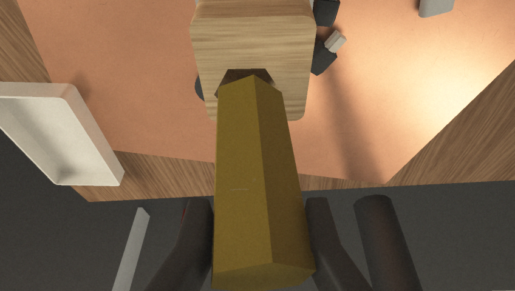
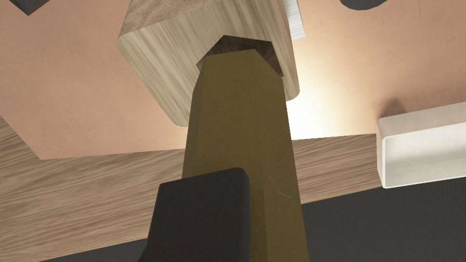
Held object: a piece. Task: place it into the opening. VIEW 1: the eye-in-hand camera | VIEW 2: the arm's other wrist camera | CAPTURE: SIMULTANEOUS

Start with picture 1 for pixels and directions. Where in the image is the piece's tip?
[248, 103]
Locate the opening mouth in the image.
[248, 94]
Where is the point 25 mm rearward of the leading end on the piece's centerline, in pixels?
[250, 137]
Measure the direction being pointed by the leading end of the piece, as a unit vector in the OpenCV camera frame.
[-0.07, -0.77, 0.63]
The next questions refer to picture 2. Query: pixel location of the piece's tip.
[237, 85]
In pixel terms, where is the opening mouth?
[240, 70]
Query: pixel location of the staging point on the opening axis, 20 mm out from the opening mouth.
[240, 102]
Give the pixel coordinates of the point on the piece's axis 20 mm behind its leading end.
[237, 117]
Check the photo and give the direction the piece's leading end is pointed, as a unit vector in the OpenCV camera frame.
[0.01, -0.71, 0.70]
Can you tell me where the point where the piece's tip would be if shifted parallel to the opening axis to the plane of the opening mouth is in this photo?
[237, 70]
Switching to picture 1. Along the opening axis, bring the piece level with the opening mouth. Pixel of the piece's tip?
[248, 92]
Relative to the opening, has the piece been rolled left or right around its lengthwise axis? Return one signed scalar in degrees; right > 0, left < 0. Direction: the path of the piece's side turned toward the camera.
-19.3
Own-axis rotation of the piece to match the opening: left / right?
Right
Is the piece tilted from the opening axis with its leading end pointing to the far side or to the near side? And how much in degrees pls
1.0 degrees to the near side
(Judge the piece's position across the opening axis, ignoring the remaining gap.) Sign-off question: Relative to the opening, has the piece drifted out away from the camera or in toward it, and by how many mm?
In toward the camera, 1 mm
